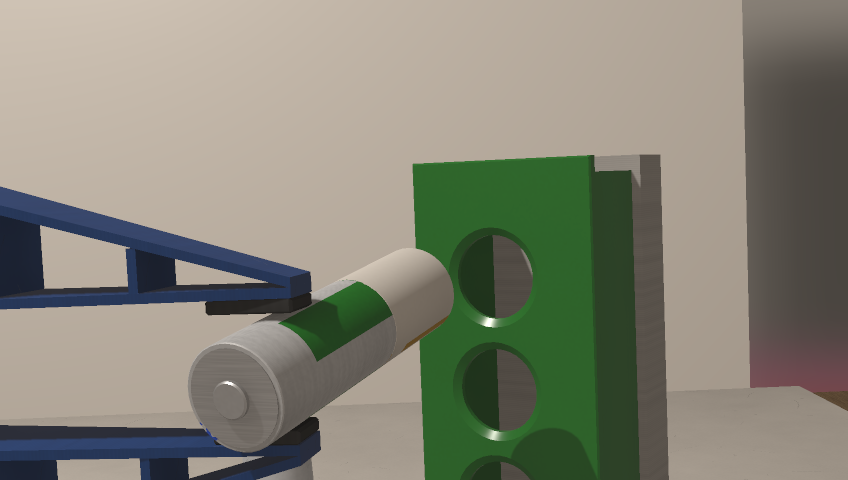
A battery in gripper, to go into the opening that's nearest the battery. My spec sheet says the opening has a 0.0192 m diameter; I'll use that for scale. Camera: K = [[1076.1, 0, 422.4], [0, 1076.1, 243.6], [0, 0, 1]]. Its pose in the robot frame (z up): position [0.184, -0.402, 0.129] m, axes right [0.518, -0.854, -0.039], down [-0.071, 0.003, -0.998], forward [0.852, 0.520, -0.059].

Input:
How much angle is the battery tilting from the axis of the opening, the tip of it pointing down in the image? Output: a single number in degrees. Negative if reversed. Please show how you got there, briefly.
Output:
Tip at (414, 290)
50 mm back along its center line: (285, 367)
If it were straight, that would be at (260, 321)
The difference has a component of 50.1 px down in the image
At about 5.92 px/mm, that's 50.1 / 5.92 = 8.5 mm
Its rear end leans asin(8.5 / 50) = 10° that way, so its tip points up in the image
Answer: -10
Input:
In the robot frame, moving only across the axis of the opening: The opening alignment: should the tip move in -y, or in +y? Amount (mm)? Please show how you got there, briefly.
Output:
Move down in the image ≈ 0.7 mm, along [0.00, -0.19, -0.98]
Move away from the camera ≈ -5.1 mm, along [0.00, 0.98, -0.19]
y: 0.7 × -0.19 + -5.1 × 0.98 = -5.1 mm
Answer: -y, 5.1 mm
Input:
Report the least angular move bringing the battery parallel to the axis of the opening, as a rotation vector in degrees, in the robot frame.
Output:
[0, 9, -5]
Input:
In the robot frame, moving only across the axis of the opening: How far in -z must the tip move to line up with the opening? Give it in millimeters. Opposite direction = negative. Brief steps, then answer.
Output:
Move down in the image ≈ 0.7 mm, along [0.00, -0.19, -0.98]
Move away from the camera ≈ -5.1 mm, along [0.00, 0.98, -0.19]
z: 0.7 × -0.98 + -5.1 × -0.19 = 0.3 mm
Answer: -0.3
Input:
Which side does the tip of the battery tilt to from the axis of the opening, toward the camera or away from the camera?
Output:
Away
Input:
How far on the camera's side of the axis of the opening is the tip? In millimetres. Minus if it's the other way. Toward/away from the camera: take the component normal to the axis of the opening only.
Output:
-5.1
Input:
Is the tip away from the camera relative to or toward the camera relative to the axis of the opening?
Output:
Away
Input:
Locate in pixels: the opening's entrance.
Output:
(492, 277)
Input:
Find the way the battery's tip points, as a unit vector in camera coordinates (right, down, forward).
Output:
[0.43, -0.22, 0.87]
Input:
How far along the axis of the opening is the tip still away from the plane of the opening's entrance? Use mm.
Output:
25.2 mm
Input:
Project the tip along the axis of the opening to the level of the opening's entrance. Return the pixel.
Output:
(472, 278)
